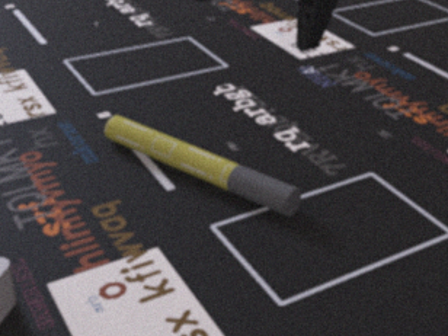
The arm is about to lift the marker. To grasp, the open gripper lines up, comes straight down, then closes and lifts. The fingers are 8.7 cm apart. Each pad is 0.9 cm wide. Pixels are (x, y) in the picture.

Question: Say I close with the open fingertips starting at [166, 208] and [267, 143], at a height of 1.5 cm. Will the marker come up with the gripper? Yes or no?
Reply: No
